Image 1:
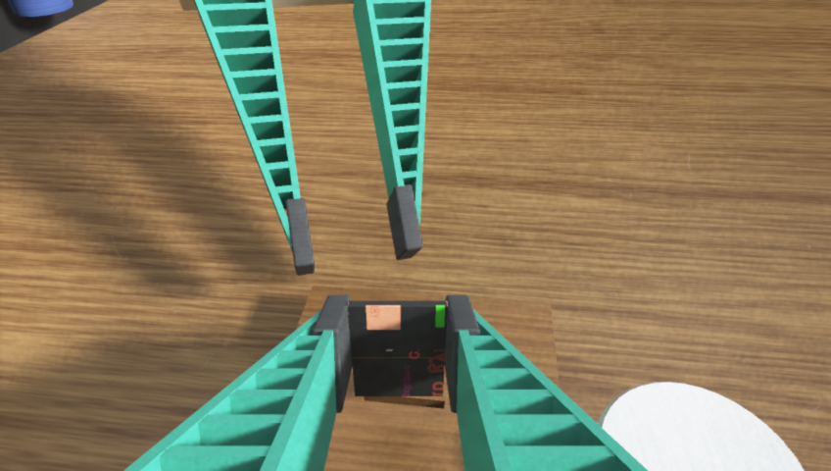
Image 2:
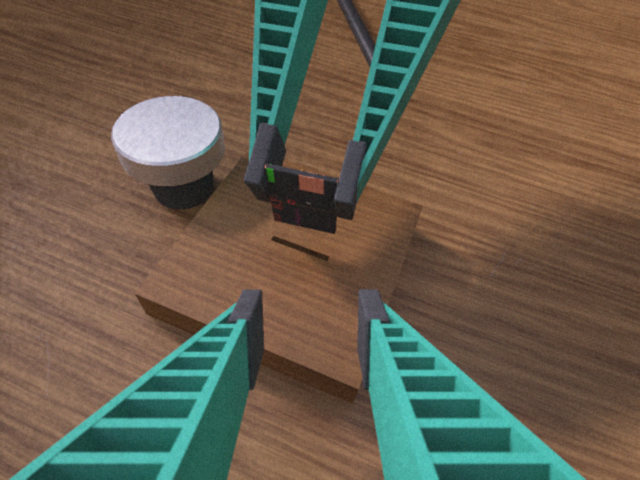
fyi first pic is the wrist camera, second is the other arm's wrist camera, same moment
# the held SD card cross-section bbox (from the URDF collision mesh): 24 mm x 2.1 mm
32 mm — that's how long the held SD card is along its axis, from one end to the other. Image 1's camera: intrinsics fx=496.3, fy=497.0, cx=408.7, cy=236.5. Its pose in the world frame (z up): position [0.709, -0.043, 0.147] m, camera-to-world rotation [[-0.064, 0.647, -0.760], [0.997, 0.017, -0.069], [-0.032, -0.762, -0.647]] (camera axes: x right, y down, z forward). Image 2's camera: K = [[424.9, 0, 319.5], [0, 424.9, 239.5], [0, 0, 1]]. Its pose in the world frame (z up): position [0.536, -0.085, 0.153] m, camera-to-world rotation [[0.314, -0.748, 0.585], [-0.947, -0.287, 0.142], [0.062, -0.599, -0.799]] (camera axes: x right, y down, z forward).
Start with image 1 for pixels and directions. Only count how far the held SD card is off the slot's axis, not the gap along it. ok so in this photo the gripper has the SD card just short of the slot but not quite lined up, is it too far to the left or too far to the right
too far to the left
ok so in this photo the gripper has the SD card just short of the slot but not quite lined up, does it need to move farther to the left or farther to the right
farther to the right
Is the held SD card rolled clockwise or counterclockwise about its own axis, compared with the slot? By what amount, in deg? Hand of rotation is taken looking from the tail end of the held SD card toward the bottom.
8° counterclockwise
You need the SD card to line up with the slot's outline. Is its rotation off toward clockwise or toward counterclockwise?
It's off toward counterclockwise.
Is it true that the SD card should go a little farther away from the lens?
Yes
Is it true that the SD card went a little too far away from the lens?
No
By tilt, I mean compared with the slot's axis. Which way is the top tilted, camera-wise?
Away from the camera.
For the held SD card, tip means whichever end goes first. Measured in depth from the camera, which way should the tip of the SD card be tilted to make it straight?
Away from the camera
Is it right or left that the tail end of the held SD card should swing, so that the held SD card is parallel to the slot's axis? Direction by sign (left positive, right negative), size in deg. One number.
2
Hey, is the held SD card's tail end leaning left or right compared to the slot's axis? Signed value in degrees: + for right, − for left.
2
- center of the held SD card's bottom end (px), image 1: (399, 393)
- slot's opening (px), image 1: (402, 400)
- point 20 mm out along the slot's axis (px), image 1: (400, 359)
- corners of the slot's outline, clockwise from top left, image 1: (363, 392), (444, 401), (444, 408), (361, 400)
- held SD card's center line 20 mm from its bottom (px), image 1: (398, 340)
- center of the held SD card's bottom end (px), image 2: (305, 225)
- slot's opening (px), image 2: (299, 248)
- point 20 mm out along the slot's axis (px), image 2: (301, 215)
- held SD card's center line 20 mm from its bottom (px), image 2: (303, 195)
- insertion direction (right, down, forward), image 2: [-0.06, 0.60, 0.80]
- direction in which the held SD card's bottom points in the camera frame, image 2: [0.01, 0.49, 0.87]
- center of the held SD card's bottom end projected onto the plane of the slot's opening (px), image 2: (304, 241)
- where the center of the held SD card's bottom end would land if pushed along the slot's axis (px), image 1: (400, 413)
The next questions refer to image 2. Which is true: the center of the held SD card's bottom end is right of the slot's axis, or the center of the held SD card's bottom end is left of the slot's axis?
right
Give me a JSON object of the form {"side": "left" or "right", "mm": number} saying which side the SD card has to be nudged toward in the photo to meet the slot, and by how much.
{"side": "left", "mm": 1.6}
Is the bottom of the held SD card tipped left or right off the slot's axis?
right
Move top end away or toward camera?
away
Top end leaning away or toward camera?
toward
